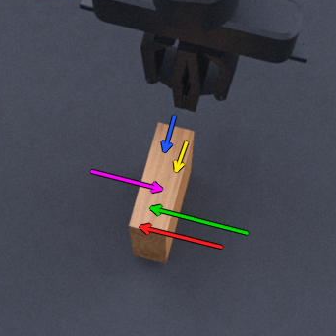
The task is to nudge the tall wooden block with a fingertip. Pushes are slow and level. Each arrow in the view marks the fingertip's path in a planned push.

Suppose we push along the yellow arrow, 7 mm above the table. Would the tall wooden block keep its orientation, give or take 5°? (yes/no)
yes

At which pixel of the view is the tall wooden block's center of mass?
[162, 196]

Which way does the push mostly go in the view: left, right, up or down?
down
